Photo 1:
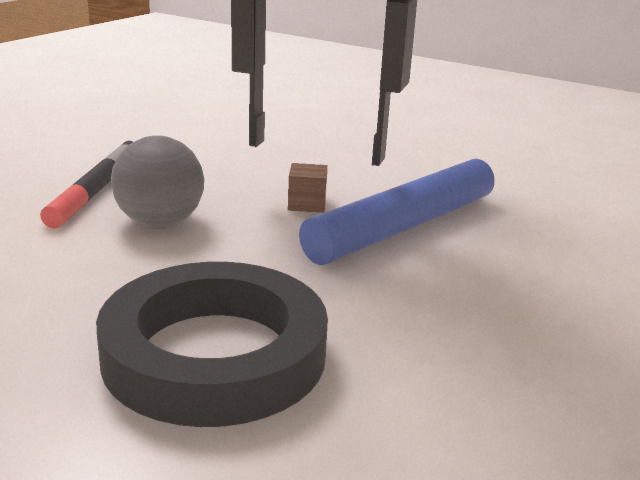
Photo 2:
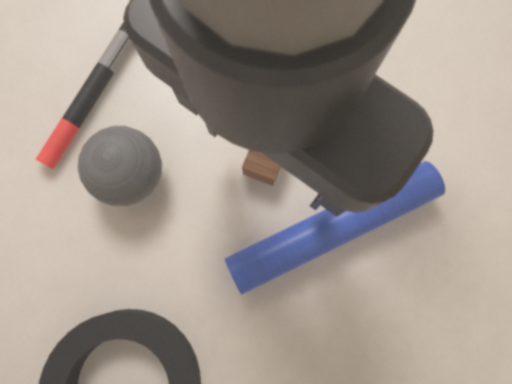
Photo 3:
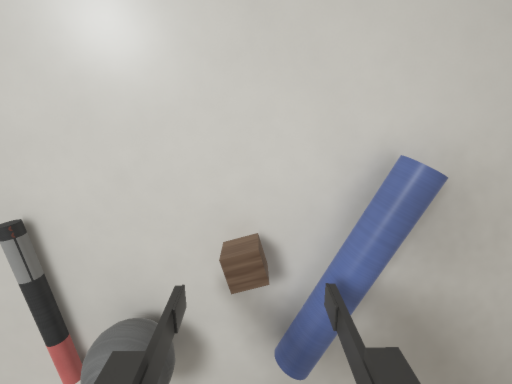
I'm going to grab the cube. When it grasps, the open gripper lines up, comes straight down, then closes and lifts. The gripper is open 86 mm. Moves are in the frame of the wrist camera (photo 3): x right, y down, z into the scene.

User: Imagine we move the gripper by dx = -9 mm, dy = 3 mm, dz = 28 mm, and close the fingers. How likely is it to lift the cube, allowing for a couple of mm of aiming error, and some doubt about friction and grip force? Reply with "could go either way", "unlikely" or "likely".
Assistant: could go either way

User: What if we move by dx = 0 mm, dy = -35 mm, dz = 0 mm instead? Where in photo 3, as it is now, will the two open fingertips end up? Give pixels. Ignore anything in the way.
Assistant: (186, 239) and (325, 238)

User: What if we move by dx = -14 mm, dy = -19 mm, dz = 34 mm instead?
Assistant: (178, 253) and (295, 252)

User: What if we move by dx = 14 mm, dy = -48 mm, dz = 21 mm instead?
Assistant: (212, 215) and (336, 214)
